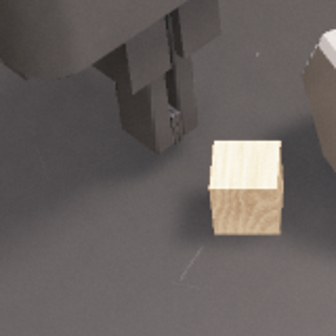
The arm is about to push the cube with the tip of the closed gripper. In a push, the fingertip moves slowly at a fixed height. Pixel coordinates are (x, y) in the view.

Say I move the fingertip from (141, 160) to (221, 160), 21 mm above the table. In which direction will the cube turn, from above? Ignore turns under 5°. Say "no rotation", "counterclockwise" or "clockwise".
clockwise

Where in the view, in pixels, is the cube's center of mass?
(247, 187)

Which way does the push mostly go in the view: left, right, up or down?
right
